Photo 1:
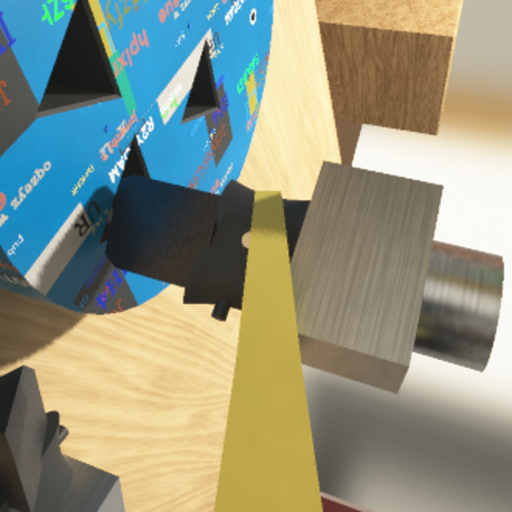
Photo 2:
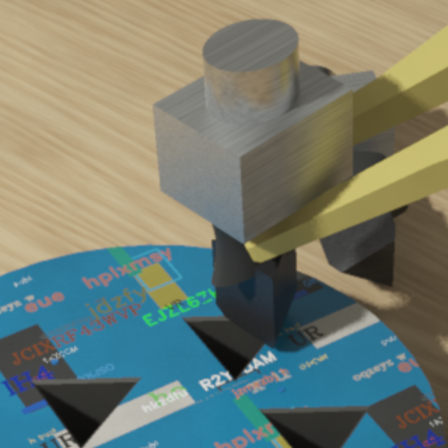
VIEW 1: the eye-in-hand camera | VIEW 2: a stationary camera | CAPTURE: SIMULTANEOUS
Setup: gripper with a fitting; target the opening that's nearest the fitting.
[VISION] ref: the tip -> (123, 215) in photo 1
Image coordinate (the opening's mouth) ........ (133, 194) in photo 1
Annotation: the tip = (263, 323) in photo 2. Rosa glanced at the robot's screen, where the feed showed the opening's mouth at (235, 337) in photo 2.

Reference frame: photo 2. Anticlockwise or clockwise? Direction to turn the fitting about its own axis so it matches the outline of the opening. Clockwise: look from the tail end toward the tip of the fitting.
Clockwise
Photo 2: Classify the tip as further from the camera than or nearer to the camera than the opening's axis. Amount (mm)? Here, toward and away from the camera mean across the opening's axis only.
Further, 3 mm
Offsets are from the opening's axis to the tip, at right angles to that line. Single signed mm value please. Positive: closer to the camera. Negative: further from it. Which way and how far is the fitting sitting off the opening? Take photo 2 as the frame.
-3
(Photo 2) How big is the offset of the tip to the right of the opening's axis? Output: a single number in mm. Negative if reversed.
8
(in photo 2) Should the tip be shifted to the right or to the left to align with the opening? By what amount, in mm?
Left, 8 mm
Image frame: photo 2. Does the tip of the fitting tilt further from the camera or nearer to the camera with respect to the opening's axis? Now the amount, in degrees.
Nearer, 1.5 degrees
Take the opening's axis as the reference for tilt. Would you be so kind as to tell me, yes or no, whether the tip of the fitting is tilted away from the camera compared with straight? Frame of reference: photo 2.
No
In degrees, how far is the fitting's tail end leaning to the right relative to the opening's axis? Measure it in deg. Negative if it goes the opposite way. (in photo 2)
-0.9
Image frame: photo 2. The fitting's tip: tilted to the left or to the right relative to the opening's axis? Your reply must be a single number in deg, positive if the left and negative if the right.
-0.9
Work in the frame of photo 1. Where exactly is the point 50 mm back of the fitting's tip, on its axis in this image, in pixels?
(295, 260)
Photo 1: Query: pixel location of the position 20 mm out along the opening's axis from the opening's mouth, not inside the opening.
(195, 208)
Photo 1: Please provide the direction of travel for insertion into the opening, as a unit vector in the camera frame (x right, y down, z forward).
[-0.94, -0.18, 0.29]
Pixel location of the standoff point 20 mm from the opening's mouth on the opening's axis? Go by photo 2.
(233, 287)
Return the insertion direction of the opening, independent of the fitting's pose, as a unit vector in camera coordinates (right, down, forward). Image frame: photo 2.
[-0.01, 0.71, 0.71]
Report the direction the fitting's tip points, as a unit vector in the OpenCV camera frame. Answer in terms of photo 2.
[0.01, 0.73, 0.69]
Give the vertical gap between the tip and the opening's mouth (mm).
2 mm
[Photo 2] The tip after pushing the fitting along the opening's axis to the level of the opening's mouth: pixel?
(263, 329)
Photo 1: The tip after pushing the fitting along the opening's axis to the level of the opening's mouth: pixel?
(116, 213)
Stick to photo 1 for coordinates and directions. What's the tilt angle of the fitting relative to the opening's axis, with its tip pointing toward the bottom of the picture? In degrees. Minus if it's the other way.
-0.9
